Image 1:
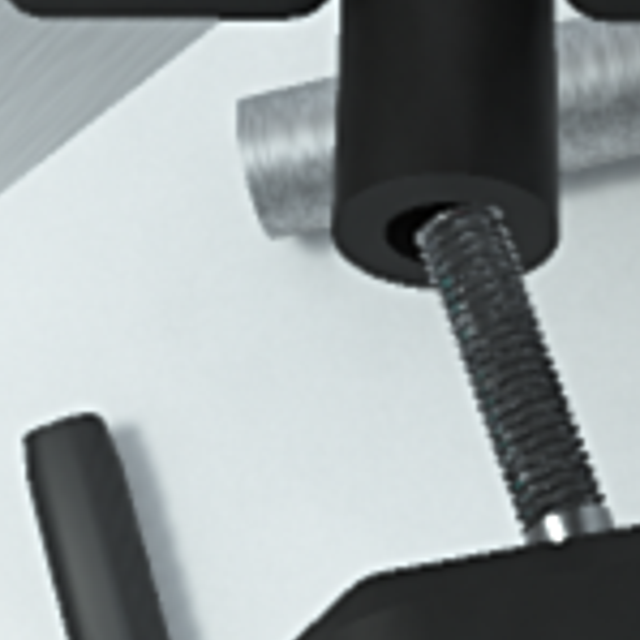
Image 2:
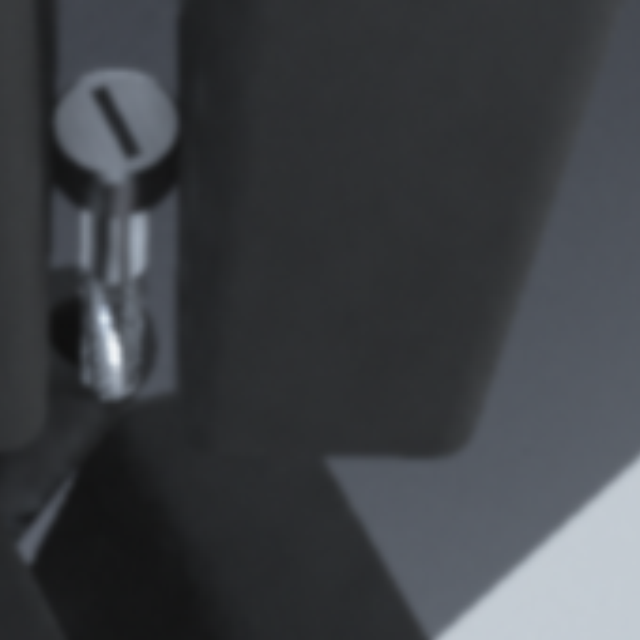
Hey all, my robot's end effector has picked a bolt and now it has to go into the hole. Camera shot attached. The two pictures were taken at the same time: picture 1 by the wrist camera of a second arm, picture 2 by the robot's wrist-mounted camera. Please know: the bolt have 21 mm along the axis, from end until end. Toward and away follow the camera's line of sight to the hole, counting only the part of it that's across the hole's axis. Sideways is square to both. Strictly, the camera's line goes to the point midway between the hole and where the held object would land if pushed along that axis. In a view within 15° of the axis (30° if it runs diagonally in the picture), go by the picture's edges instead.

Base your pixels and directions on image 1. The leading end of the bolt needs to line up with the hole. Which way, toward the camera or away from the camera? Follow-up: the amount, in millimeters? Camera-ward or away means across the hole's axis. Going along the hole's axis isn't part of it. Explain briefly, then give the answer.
Image 1: tip at (457, 223), hole at (445, 234)
Image 2: tip at (111, 373), hole at (85, 332)
Let g be the gap along the axis, d the offset away from image 1's camera, and s the offset to the right in image 1
s ≈ 0.4 mm
In image 1 it looks -0.4 mm out along the axis: 0.86 g + 0.51 d = -0.4
In image 2 it looks 2.3 mm across the axis (right is positive): -0.8 d - 0.6 s = 2.3
Solving: g = 1.4 mm, d = -3.2 mm
Final answer: away, 3.2 mm

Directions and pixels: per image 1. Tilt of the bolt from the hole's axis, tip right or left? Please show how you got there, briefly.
Tip at (457, 223)
10 mm back along its center line: (557, 498)
If it were straight, that would be at (456, 497)
The difference has a component of 101.9 px right
At about 31.7 px/mm, that's 101.9 / 31.7 = 3.2 mm
Its back end leans asin(3.2 / 10) = 19° that way, so its tip points left
Final answer: left

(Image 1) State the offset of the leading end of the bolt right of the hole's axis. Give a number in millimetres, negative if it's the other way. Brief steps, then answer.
Tip at (457, 223), hole at (445, 234)
Gap along the axis ≈ 1.4 mm
Pushed straight in, it lands at (458, 187)
Its miss has a component of 11.9 px right
Scale that way ≈ 29.06 px/mm
Offset = 11.9 / 29.06 = 0.4 mm
Final answer: +0.4

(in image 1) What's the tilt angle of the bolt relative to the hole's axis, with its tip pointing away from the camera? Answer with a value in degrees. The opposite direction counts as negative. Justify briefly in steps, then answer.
If it were straight, the bolt would be seen about 59° from end-on
It's seen about 68° from end-on
Its back end leans 68 - 59 = 9° away from the camera, so its tip points toward the camera
Final answer: -9

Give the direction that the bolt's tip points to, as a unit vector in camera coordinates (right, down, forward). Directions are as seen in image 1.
[-0.30, -0.86, 0.41]

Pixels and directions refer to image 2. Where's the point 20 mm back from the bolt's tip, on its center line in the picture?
(115, 140)

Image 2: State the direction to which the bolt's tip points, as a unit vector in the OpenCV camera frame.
[0.01, 0.43, 0.90]

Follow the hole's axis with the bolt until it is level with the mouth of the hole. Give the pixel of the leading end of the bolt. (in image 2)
(101, 387)
